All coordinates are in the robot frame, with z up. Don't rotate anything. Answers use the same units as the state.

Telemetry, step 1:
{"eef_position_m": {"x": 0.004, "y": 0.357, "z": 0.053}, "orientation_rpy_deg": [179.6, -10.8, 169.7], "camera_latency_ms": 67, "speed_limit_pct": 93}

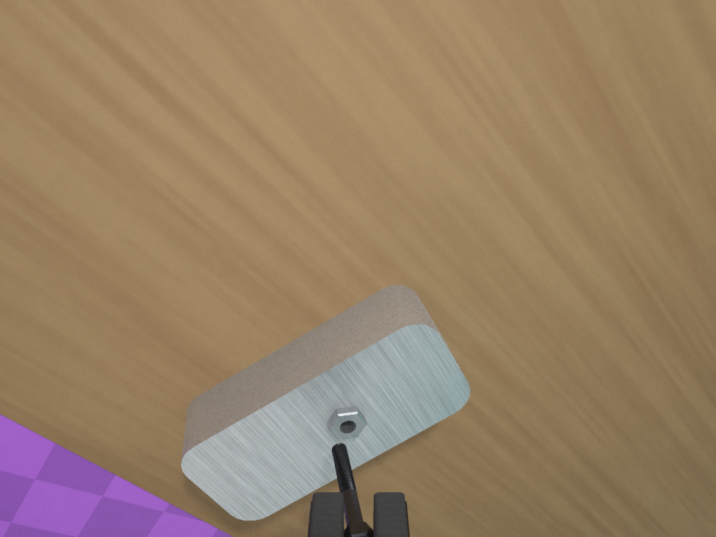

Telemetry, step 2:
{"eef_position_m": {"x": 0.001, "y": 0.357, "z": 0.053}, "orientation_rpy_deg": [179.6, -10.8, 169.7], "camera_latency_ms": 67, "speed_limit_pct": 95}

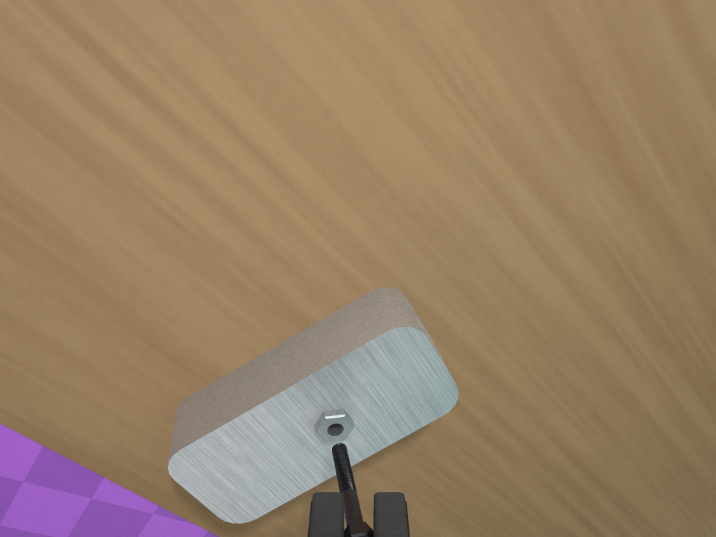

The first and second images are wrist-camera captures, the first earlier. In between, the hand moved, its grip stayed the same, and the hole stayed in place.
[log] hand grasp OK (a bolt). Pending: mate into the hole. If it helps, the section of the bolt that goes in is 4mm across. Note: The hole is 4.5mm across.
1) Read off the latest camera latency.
67 ms
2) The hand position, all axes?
{"x": 0.001, "y": 0.357, "z": 0.053}
